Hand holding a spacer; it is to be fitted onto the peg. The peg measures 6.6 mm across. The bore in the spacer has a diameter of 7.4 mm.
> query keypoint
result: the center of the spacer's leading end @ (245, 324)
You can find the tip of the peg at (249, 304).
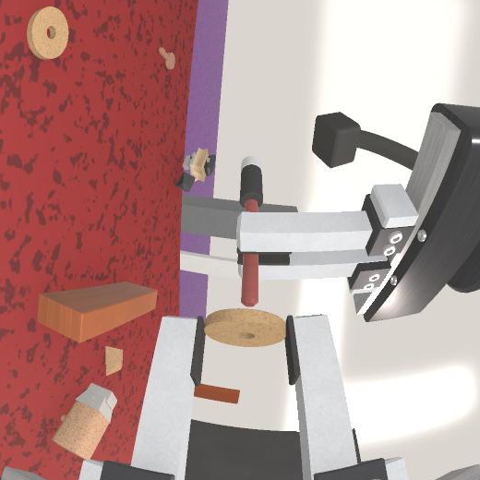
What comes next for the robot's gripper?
Swing the spacer's tail end 3° right, pivoting on its leading end. Shift the spacer 1.2 mm right. Then push it straight on.
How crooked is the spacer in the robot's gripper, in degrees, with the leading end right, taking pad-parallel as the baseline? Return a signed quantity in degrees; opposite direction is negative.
5
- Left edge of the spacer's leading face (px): (206, 320)
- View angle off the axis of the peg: 64°
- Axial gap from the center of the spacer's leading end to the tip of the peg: 8.4 mm
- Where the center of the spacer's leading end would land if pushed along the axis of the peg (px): (246, 304)
